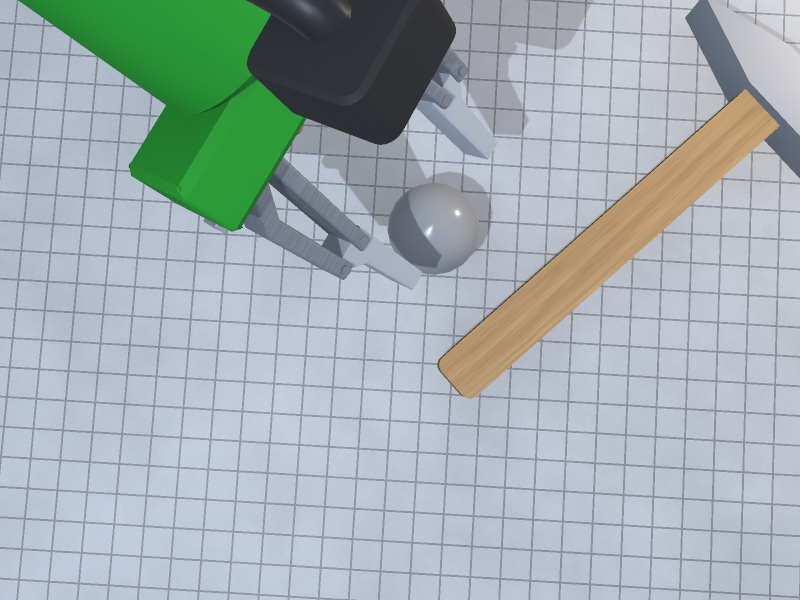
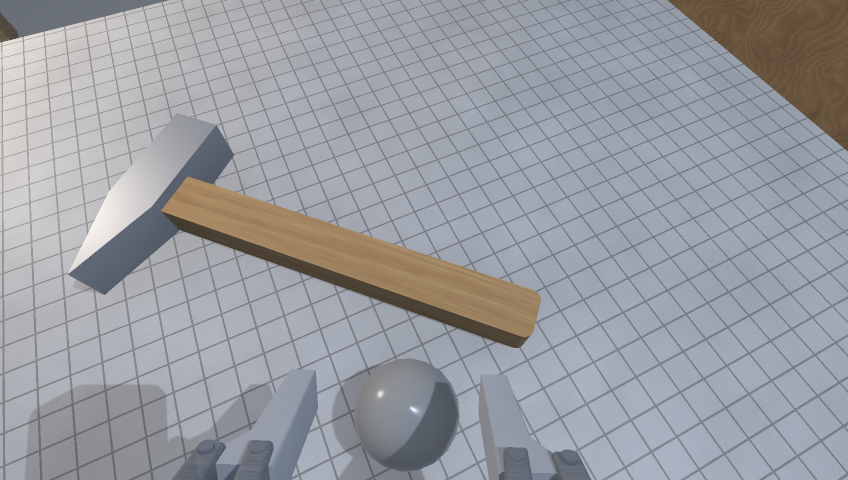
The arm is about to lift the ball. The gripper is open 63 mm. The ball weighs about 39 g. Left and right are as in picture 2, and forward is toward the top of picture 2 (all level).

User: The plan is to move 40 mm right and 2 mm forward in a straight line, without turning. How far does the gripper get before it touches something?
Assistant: All the way
